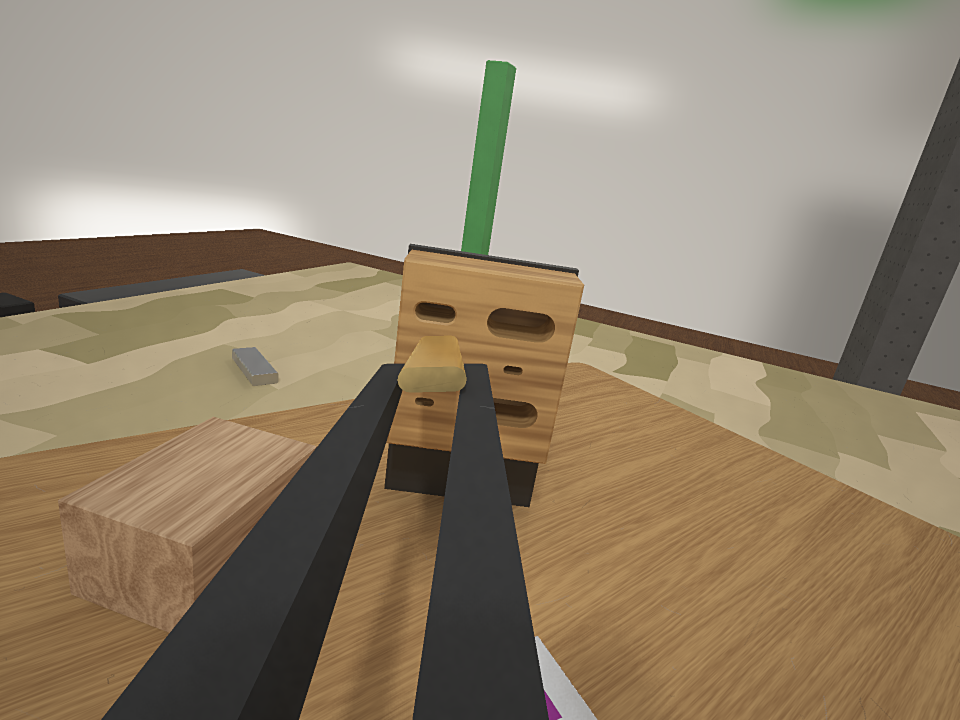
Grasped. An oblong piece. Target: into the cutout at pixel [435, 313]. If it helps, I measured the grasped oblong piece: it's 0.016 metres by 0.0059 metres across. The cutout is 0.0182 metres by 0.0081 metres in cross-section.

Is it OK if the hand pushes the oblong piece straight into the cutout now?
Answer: Not yet. Tilt the oblong piece's tail end 14° farther from the camera, pivoting on its tip. Roll it 9° clockwise, as seen from its tail end. Move the oblong piece 0.5 cm left and 0.6 cm closer to the camera. Then slide it straight in.

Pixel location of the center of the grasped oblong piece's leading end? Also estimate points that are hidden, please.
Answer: [438, 342]

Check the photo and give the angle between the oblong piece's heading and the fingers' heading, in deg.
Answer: 15

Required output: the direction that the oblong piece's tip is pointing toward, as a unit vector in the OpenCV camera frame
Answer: [-0.06, -0.12, 0.99]

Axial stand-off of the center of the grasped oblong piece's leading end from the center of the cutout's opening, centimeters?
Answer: 2.1 cm

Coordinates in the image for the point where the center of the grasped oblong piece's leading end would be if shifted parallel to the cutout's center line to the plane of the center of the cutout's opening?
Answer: [442, 328]

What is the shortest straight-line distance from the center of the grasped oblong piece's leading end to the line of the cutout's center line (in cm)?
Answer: 0.8
